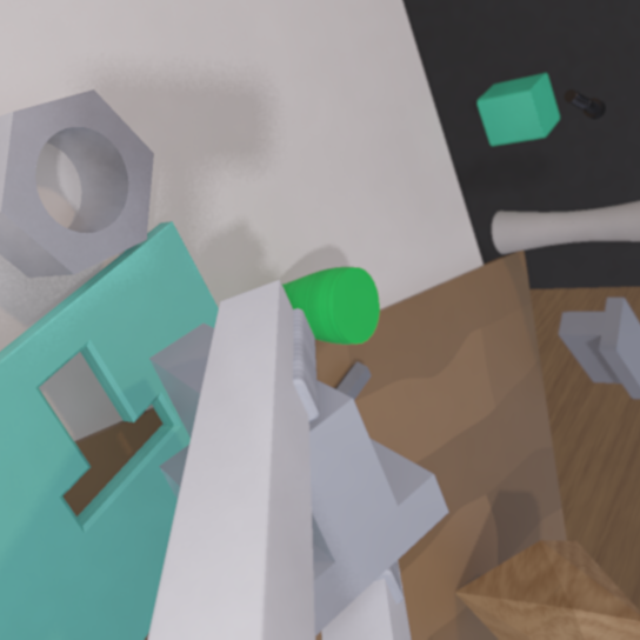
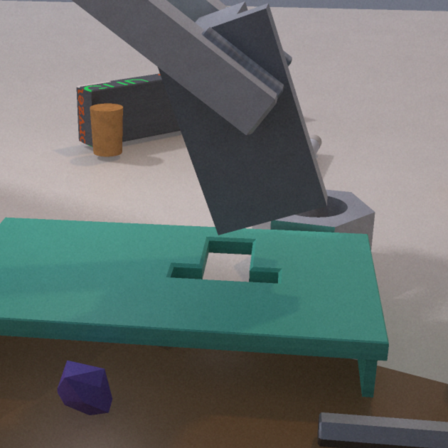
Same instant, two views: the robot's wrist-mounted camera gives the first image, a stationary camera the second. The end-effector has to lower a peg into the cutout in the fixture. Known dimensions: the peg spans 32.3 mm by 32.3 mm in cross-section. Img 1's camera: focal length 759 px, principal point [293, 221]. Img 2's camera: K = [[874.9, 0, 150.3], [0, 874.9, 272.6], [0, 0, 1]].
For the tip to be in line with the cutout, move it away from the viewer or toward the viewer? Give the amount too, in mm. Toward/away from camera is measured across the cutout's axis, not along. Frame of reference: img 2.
4.1 mm away

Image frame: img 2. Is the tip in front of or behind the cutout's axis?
In front

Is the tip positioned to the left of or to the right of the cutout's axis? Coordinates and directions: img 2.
Right

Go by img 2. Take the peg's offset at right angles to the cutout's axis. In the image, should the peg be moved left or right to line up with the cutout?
Left

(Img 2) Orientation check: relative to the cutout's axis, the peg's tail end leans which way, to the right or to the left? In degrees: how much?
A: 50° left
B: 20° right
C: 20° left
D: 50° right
C

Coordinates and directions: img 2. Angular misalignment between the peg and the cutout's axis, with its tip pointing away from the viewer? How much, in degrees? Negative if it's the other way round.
0

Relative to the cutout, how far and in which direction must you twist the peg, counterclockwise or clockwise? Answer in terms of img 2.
Twist it 3° counterclockwise.

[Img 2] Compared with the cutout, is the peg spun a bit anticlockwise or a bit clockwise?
clockwise
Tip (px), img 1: [205, 398]
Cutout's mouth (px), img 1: [101, 421]
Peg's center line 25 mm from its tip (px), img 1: [259, 435]
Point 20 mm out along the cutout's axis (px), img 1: [155, 429]
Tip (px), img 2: [275, 201]
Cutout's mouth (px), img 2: [227, 257]
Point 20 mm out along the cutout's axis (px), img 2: [229, 198]
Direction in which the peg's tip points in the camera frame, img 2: [0.35, 0.87, 0.34]
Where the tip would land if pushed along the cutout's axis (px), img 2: [272, 264]
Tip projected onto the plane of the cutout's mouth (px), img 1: [148, 392]
